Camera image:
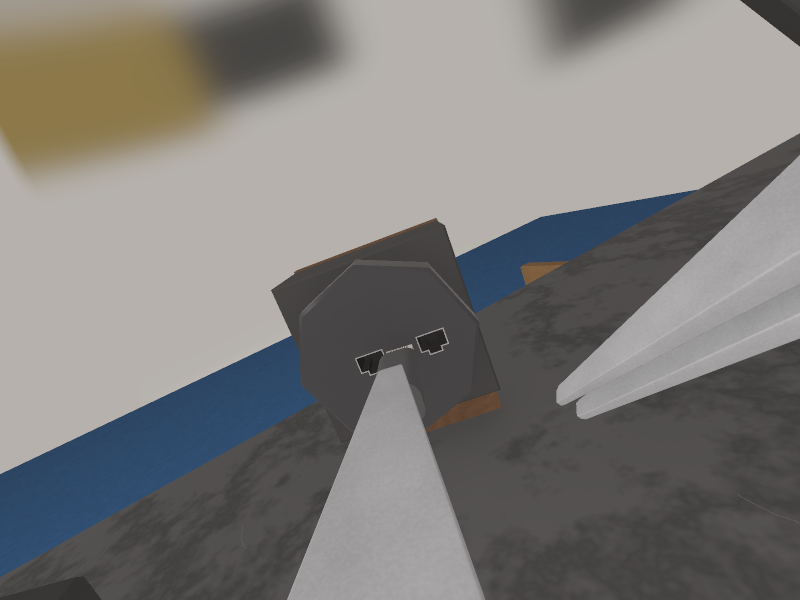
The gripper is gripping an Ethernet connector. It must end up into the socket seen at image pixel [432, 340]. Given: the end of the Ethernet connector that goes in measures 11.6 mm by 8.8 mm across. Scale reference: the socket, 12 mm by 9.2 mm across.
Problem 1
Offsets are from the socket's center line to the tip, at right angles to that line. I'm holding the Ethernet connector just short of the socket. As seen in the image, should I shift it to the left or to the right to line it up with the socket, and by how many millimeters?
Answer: To the right, 14.0 mm

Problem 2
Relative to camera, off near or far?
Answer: Far

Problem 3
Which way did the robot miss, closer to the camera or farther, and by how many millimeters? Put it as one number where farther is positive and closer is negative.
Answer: +2.9 mm

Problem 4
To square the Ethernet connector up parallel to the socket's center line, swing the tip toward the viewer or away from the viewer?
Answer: toward

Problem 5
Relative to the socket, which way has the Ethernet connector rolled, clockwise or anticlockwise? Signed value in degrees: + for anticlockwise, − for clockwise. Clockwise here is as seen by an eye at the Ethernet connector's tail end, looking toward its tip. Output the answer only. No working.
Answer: -3
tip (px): (401, 354)
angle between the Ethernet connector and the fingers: 9 degrees
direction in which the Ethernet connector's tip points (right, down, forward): [0.02, -0.16, 0.99]
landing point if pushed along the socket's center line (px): (401, 349)
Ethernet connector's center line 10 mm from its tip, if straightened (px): (401, 363)
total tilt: 5 degrees
